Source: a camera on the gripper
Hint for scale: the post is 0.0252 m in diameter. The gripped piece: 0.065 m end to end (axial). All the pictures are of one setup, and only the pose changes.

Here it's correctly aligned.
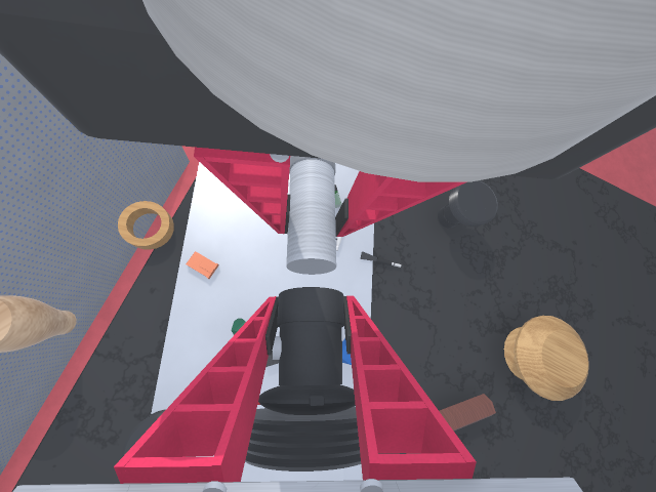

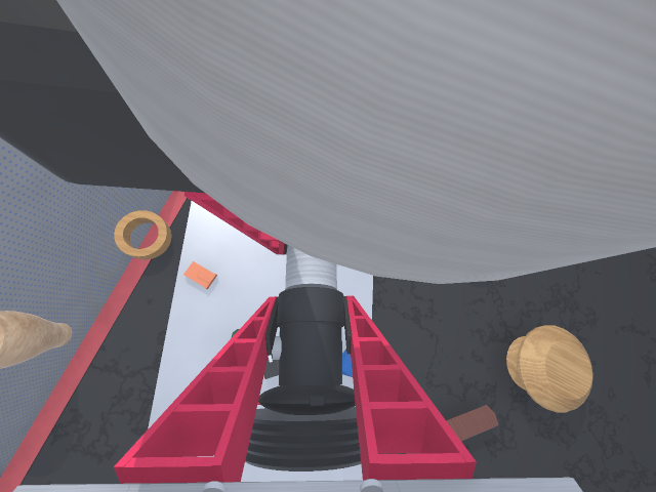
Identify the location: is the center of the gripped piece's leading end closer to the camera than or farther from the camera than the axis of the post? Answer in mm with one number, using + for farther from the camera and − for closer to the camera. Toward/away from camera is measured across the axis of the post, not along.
1
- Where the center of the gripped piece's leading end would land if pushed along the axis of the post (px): [311, 291]

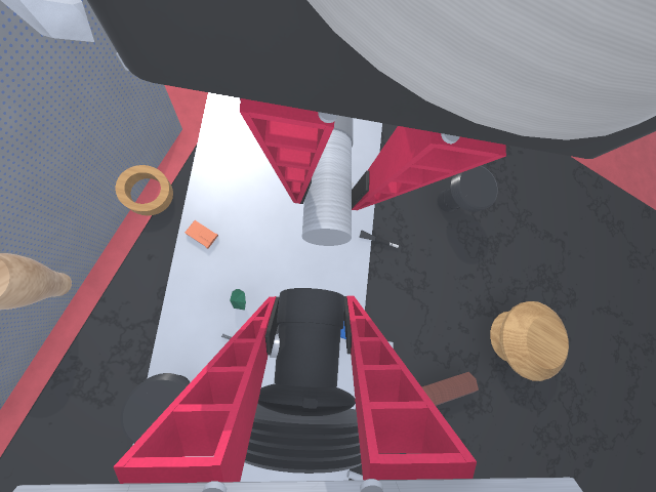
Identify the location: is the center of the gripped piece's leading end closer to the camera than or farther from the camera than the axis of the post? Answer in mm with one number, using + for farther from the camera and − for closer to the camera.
2
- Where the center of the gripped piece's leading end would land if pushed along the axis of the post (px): [314, 239]

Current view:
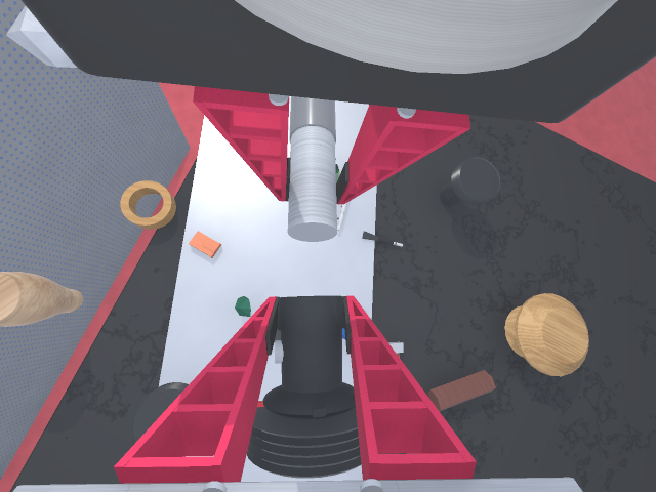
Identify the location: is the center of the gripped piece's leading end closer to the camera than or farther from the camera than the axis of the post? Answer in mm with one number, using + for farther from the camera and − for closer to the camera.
4
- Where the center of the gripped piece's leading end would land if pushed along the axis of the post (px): [311, 235]

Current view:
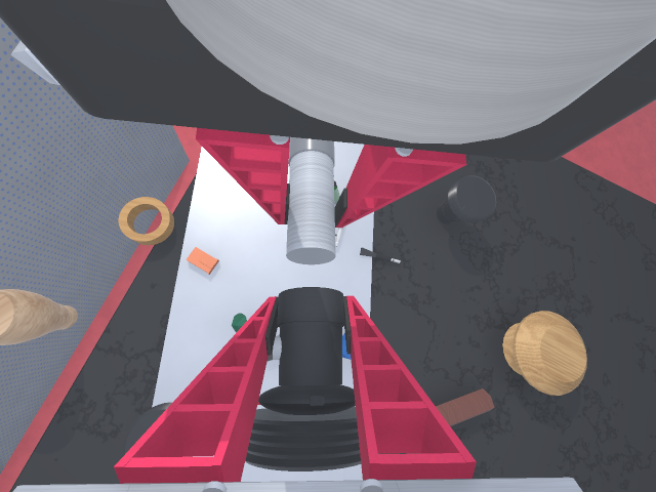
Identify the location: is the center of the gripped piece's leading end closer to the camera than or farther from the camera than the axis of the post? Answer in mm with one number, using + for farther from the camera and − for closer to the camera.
0
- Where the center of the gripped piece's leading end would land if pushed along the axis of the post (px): [311, 256]

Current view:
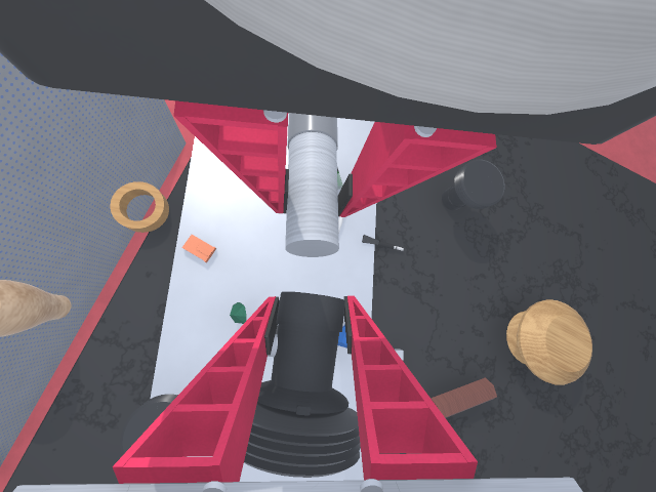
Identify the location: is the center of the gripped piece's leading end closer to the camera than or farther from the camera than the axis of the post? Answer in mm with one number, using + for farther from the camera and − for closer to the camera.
12
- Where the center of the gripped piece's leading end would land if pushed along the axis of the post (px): [313, 256]

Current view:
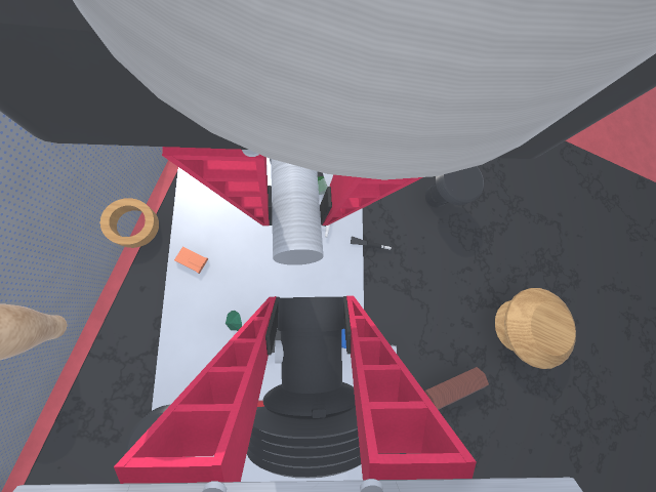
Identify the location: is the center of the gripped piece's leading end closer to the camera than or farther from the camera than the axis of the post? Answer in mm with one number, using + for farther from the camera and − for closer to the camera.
1
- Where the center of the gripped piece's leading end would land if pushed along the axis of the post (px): [308, 257]

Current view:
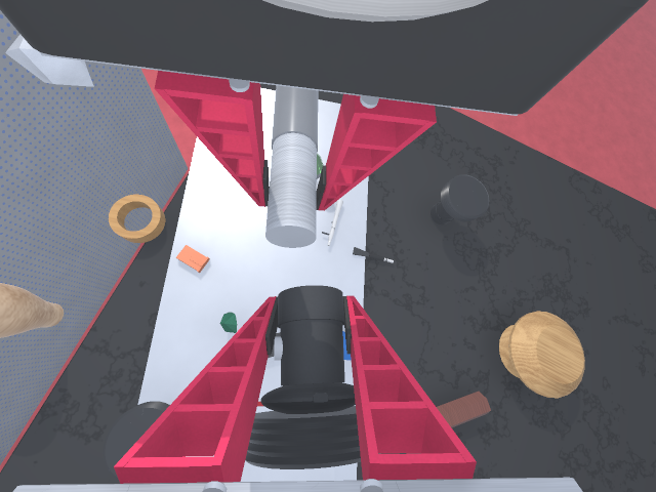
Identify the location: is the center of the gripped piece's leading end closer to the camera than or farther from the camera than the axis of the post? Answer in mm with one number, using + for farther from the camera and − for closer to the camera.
7
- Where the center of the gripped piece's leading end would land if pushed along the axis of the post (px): [311, 244]
